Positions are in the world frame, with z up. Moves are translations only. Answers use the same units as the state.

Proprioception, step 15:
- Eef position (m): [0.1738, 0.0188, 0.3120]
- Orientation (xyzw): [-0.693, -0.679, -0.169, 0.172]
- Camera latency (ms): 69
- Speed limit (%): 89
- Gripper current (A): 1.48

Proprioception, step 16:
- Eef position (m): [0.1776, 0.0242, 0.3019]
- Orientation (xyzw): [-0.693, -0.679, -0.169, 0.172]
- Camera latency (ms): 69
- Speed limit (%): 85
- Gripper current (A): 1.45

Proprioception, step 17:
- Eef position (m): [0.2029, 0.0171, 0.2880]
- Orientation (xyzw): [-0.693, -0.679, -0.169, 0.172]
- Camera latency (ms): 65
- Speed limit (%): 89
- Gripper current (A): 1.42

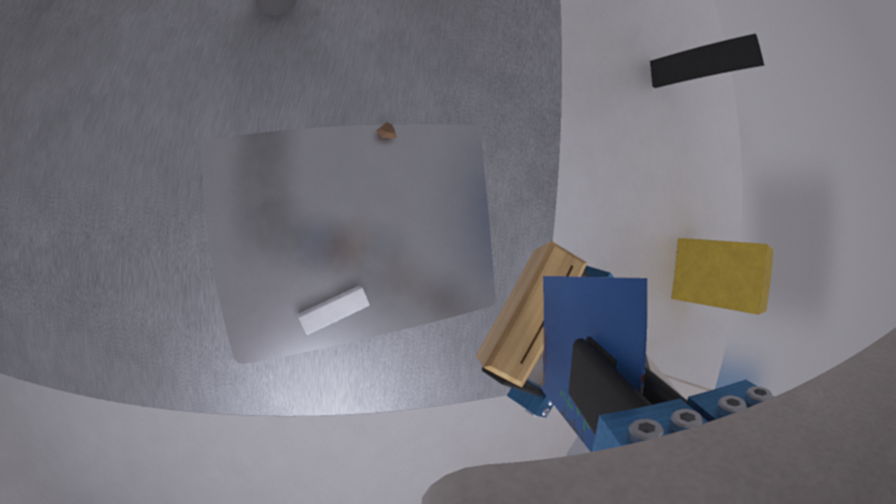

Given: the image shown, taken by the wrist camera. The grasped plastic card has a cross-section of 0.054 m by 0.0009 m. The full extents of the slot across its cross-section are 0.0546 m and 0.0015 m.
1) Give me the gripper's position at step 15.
[0.1738, 0.0188, 0.3120]
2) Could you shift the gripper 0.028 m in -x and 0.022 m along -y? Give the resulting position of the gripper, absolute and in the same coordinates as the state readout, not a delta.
[0.1749, -0.0049, 0.2880]
